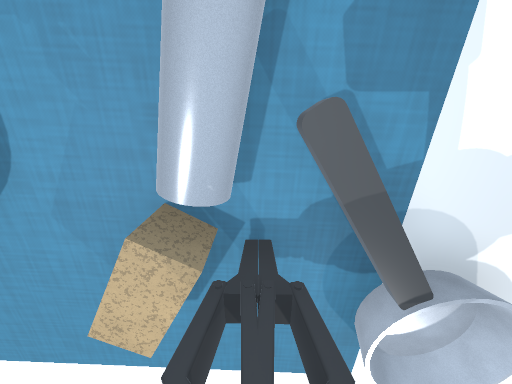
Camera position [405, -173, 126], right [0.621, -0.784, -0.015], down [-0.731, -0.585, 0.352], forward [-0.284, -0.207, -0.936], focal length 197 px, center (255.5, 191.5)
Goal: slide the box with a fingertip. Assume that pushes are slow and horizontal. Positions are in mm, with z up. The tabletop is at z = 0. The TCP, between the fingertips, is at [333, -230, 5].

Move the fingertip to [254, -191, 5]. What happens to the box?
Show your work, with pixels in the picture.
The push goes from [258, 251] to [160, 289].
In the picture, it goes mostly left.
The center of mass is at [158, 278]. Projected to the push's height, it's at [168, 261].
The push's line passes below the center of mass.
Pushing left, below the center of mass, turns it clockwise.
Answer: It slides, and turns clockwise by about 15° (seen from above).

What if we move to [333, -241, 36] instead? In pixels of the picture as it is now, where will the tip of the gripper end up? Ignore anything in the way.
[272, 293]
